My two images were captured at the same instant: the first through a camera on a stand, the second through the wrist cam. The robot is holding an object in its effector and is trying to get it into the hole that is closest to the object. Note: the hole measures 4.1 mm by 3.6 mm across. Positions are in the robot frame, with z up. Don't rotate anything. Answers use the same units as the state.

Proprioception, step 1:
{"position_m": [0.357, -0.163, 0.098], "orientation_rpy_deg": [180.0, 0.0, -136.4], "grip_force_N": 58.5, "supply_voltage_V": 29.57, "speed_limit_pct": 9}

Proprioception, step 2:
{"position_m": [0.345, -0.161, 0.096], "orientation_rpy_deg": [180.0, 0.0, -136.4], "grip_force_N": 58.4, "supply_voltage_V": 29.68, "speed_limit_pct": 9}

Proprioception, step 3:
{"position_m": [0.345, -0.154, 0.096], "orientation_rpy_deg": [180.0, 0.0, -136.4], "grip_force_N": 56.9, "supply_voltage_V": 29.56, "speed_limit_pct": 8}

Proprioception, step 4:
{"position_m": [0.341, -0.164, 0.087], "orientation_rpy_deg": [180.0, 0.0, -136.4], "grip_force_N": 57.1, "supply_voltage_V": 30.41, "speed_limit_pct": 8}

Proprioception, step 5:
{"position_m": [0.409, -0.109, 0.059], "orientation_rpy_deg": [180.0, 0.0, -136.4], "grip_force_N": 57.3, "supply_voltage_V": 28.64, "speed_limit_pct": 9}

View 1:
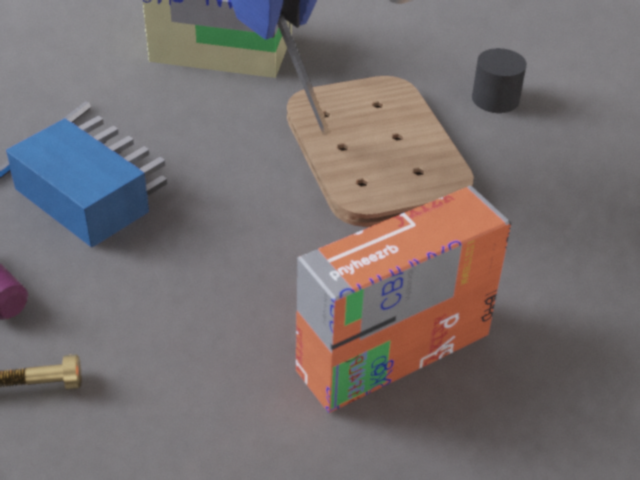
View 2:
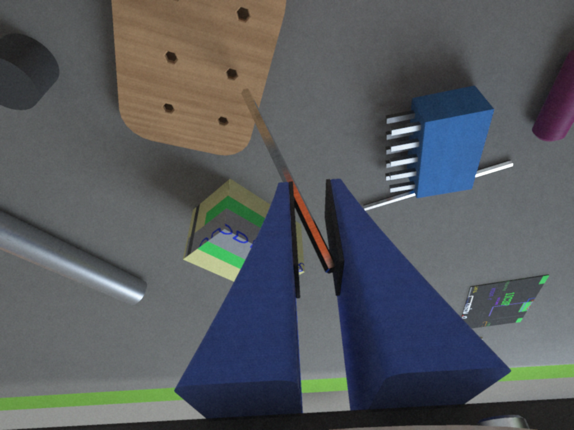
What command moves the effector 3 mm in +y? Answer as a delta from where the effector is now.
[0.000, 0.003, 0.000]
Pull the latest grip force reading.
57.3 N
